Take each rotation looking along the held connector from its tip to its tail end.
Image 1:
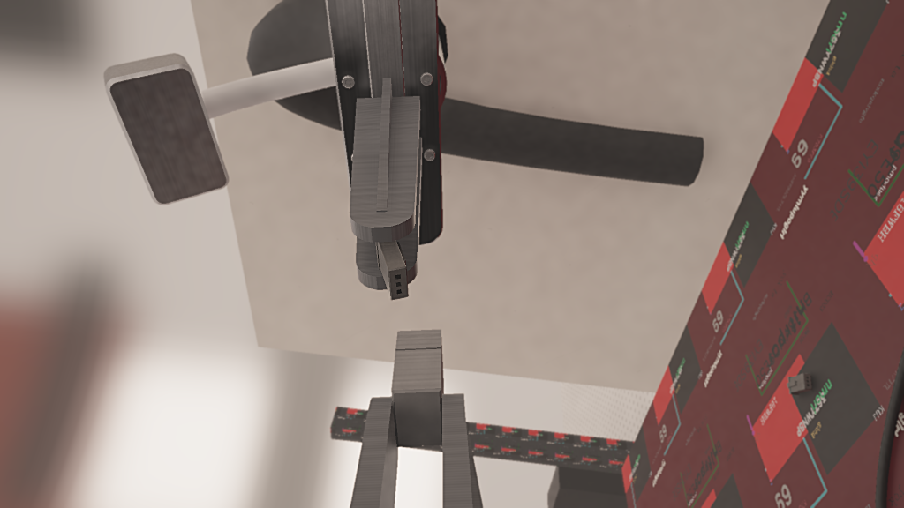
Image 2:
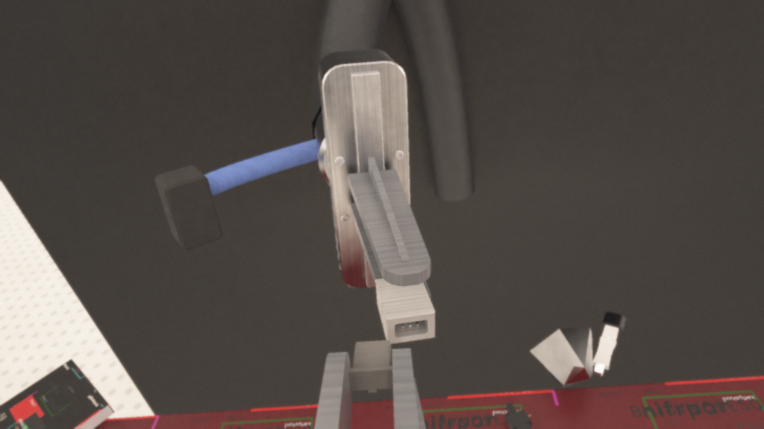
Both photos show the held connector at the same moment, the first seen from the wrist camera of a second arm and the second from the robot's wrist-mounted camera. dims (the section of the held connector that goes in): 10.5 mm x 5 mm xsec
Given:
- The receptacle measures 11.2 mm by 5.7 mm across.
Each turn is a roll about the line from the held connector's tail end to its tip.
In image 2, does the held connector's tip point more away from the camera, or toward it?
away
